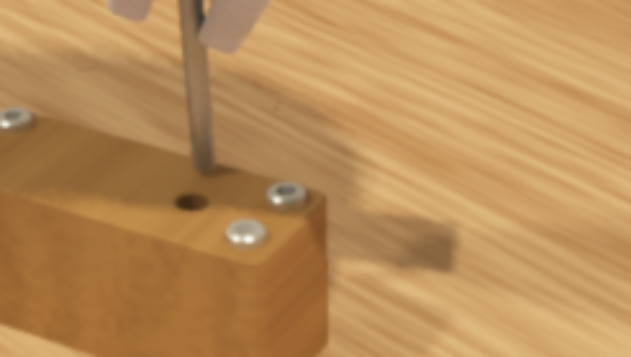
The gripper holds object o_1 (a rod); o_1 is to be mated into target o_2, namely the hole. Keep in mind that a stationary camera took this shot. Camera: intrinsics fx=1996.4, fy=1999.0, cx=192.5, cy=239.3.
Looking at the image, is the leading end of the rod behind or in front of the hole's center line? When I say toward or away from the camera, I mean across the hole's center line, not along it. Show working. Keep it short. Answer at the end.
Tip at (204, 165), hole at (192, 201)
Gap along the axis ≈ 1.3 mm
Pushed straight in, it lands at (205, 172)
Its miss has a component of 27.6 px away from the viewer
Scale that way ≈ 3.19 px/mm
Offset = 27.6 / 3.19 = 8.7 mm
Final answer: Behind
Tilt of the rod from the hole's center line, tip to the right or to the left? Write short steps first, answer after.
Tip at (204, 165)
20 mm back along its center line: (195, 56)
If it were straight, that would be at (199, 56)
The difference has a component of 4.0 px to the left
At about 6.34 px/mm, that's 4.0 / 6.34 = 0.6 mm
Its back end leans asin(0.6 / 20) = 2° that way, so its tip points to the right
Final answer: Right
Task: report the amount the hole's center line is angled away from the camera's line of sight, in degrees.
59°
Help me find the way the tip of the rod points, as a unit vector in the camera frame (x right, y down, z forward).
[0.08, 0.84, 0.53]
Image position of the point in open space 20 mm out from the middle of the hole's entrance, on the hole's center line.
(186, 90)
